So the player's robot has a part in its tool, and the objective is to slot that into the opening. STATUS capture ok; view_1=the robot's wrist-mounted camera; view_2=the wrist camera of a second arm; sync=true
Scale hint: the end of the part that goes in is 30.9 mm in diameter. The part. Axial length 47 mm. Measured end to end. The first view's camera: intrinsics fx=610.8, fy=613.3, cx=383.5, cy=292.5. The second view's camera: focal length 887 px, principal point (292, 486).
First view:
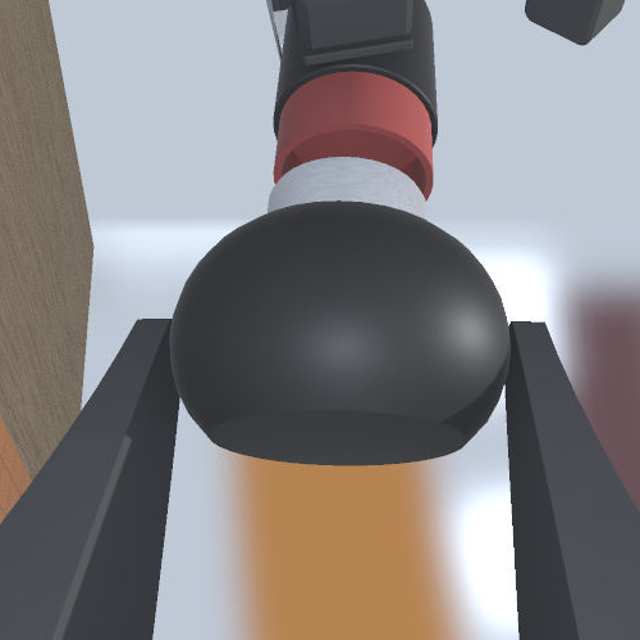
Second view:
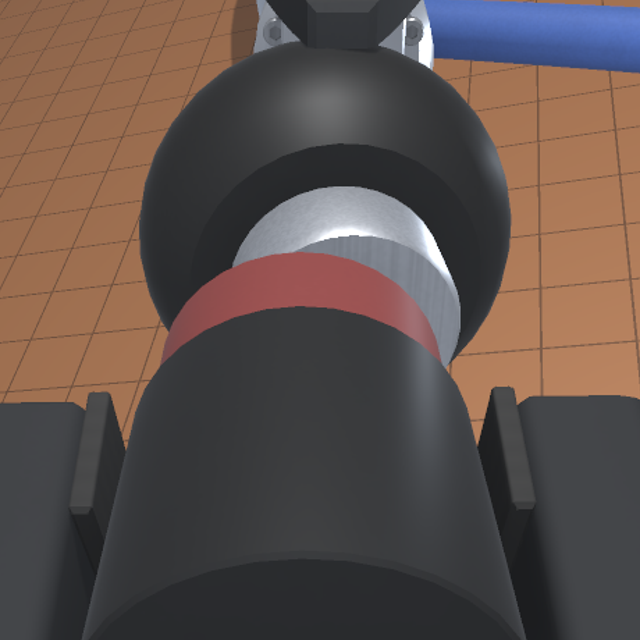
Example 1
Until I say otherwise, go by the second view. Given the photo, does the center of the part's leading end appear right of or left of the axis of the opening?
Right
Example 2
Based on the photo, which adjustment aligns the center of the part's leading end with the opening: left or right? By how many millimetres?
Left, 6 mm
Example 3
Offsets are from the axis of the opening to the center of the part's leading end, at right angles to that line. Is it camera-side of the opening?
No.
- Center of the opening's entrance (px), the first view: (353, 182)
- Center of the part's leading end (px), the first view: (348, 203)
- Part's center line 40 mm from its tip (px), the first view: (340, 403)
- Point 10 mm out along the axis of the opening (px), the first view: (352, 220)
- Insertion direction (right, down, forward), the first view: [0.01, -0.87, 0.50]
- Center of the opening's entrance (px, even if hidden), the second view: (300, 381)
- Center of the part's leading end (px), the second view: (347, 339)
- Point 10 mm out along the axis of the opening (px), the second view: (300, 339)
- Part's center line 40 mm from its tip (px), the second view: (318, 215)
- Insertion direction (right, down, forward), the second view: [0.00, 0.65, -0.76]
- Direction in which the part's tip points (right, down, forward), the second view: [0.08, 0.64, -0.76]
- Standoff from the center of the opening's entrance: 11 mm
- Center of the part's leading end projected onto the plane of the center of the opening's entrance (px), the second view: (351, 384)
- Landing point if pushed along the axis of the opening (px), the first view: (350, 162)
